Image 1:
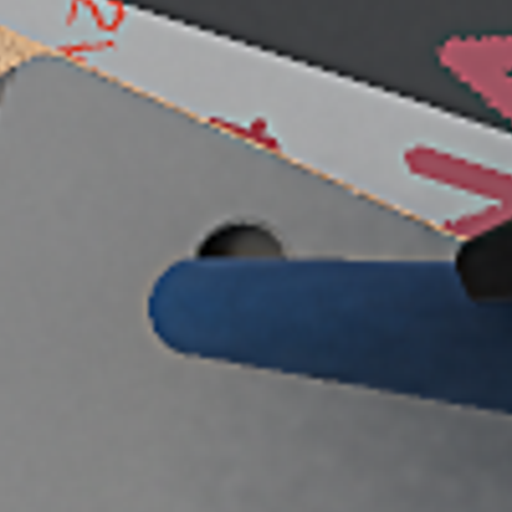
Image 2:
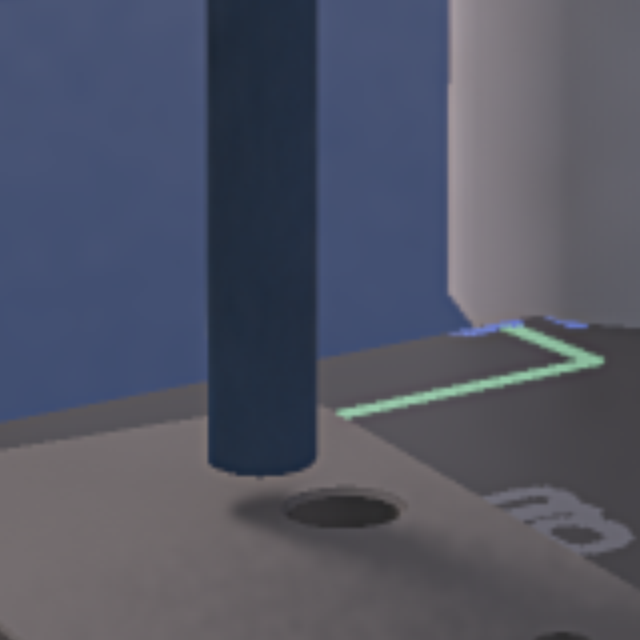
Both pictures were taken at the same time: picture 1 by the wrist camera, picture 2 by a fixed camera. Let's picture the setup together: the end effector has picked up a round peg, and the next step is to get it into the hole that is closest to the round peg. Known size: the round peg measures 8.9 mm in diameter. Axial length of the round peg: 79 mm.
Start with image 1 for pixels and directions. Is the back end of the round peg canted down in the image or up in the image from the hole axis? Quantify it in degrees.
Down, 1°
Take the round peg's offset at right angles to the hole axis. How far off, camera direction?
6.0 mm too close to the camera.
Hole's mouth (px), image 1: (243, 272)
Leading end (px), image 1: (196, 306)
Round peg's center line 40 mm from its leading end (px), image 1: (472, 334)
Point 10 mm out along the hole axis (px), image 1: (294, 272)
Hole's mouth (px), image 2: (344, 507)
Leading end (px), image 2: (262, 457)
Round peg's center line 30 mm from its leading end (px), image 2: (262, 101)
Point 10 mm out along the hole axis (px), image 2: (343, 389)
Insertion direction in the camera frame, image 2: [-0.01, 0.98, 0.22]
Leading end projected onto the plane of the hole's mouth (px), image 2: (262, 502)
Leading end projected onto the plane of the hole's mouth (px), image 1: (179, 305)
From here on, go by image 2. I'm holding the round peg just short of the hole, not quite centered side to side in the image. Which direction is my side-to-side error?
Leftward.
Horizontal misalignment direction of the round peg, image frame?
left
